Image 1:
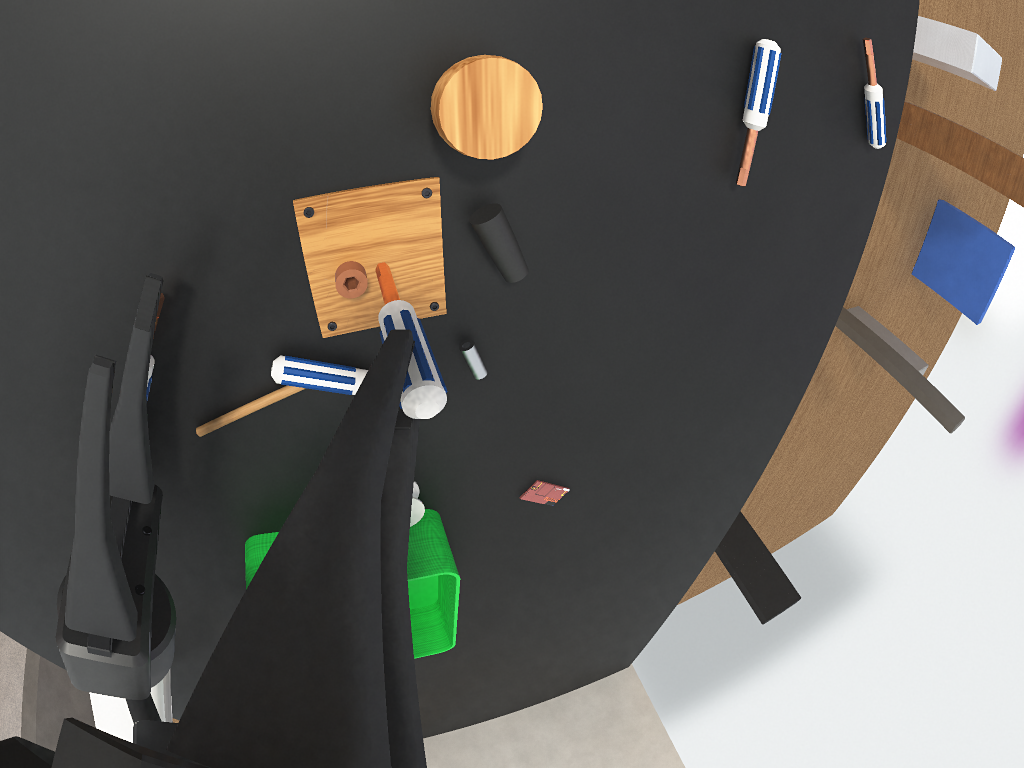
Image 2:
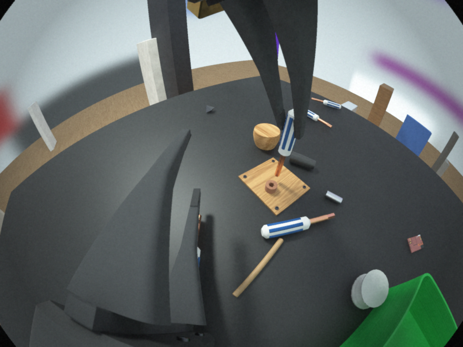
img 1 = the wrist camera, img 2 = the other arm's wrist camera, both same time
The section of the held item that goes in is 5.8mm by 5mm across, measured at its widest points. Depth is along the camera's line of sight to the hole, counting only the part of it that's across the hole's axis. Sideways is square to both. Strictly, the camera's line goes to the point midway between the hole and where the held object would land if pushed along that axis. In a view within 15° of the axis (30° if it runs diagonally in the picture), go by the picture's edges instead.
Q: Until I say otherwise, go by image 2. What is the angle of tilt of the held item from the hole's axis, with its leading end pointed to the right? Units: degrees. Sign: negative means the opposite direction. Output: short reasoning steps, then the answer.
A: Leading end at (276, 175)
50 mm back along its center line: (288, 139)
If it were straight, that would be at (285, 138)
The difference has a component of 2.5 px to the right
At about 1.06 px/mm, that's 2.5 / 1.06 = 2.4 mm
Its tail end leans asin(2.4 / 50) = 3° that way, so its leading end points to the left
So: -3
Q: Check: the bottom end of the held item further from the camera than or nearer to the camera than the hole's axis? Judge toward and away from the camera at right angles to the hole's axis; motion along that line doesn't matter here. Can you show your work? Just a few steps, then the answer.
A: Image 2: leading end at (276, 175), hole at (271, 184)
Image 1: leading end at (382, 267), hole at (351, 284)
Let g be the gap along the axis, d the offset away from image 2's camera, and s the offset to the right in image 2
s ≈ 2.9 mm
In image 2 it looks 11.6 mm out along the axis: 0.66 g + 0.75 d - 0.01 s = 11.6
In image 1 it looks -4.6 mm out along the axis: 0.47 g - 0.53 d + 0.71 s = -4.6
Solving: g = 1.7 mm, d = 14.0 mm
So: further
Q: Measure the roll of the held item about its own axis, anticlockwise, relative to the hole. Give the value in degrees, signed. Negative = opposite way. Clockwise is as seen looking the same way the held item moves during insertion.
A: 2
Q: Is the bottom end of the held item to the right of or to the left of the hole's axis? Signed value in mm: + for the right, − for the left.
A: 2.9
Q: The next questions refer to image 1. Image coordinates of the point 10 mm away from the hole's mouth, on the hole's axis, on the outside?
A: (353, 296)
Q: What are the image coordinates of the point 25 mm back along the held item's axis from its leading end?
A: (391, 300)
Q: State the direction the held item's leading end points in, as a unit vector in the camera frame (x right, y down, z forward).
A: [-0.36, -0.66, 0.66]
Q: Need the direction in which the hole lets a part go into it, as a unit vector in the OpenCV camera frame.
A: [-0.34, -0.63, 0.70]
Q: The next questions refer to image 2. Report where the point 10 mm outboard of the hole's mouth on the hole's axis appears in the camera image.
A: (273, 178)
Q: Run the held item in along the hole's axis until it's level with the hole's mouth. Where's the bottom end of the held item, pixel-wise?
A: (276, 176)
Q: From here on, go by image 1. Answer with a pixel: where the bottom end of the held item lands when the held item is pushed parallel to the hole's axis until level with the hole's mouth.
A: (381, 266)
